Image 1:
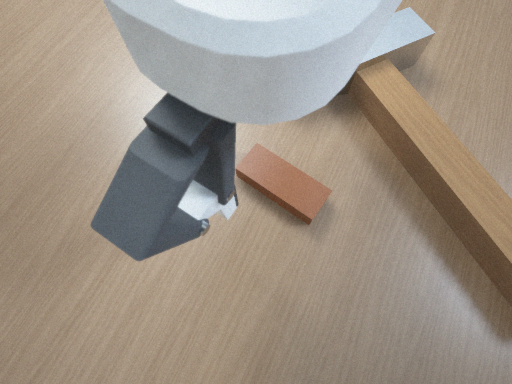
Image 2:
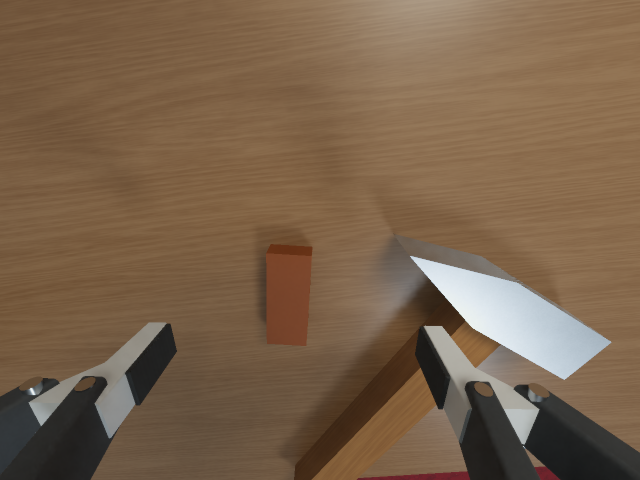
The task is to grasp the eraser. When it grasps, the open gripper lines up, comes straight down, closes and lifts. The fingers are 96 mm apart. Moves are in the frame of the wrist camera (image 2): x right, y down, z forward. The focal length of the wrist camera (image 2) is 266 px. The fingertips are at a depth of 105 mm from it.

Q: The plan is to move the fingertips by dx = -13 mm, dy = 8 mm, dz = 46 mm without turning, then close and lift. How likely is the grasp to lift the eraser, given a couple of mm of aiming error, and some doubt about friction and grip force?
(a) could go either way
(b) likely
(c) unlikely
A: a

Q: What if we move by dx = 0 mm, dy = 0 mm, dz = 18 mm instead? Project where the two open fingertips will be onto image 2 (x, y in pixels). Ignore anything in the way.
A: (196, 322) and (402, 325)

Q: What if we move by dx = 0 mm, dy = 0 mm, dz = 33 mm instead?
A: (209, 313) and (393, 315)
